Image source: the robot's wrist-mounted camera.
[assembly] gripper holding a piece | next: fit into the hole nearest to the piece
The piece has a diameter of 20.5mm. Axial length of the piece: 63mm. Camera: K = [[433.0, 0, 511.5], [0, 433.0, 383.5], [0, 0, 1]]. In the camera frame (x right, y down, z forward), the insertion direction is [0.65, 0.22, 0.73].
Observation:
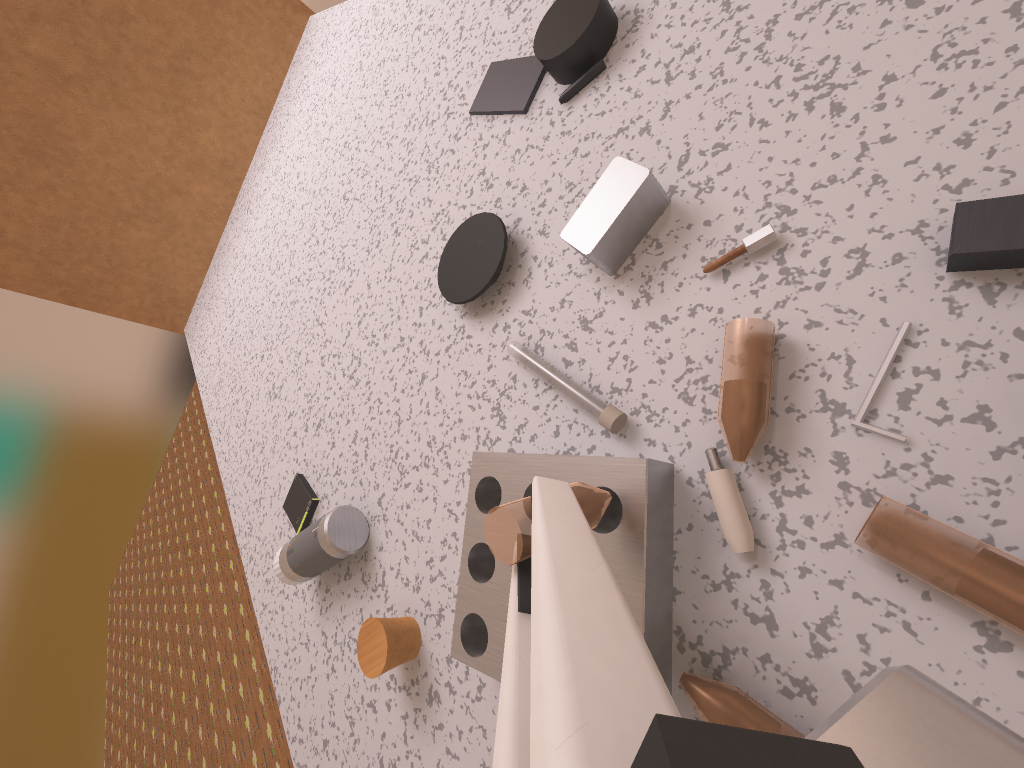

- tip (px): [606, 496]
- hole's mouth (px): [601, 509]
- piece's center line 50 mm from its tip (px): [529, 525]
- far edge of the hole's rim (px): [582, 508]
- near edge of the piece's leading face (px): [611, 496]
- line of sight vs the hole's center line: 29°
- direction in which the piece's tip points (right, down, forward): [0.73, -0.04, 0.68]
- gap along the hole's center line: 7 mm
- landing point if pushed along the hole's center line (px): [614, 497]
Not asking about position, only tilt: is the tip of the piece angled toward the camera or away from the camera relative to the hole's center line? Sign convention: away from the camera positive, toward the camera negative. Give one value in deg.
-8
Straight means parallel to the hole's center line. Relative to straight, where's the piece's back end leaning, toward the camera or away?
It's leaning away from the camera.
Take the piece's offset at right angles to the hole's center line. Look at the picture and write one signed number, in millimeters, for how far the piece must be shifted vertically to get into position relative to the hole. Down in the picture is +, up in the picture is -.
+6 mm
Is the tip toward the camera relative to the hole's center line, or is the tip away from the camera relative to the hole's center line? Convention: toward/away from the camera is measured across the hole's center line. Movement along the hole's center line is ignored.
toward
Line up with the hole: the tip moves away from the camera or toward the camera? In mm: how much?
away, 7 mm
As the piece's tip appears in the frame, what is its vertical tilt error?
Tip tilted up
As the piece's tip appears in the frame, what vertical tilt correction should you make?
Tip tilted down
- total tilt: 16°
